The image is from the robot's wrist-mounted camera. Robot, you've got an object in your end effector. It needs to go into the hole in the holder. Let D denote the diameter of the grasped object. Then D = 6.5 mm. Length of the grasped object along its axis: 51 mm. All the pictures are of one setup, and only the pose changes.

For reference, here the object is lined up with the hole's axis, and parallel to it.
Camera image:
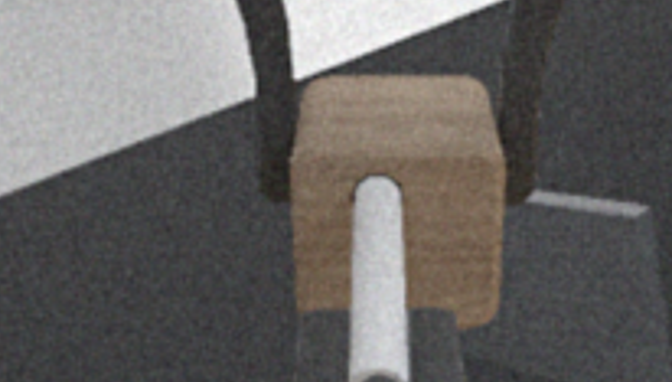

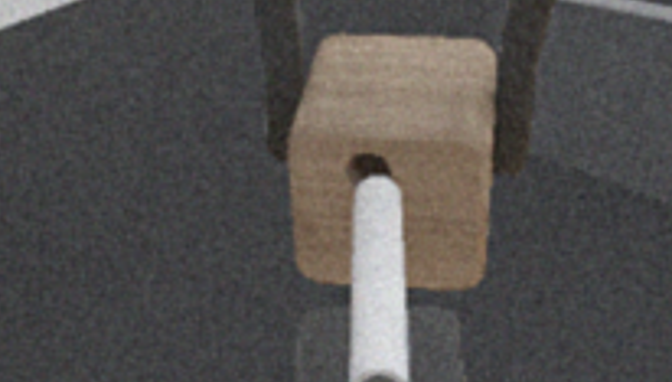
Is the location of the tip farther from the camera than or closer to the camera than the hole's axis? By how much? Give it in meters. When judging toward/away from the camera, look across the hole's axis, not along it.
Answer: 0.0035 m closer
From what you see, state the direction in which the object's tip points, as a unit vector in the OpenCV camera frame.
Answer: [0.00, -0.49, 0.87]
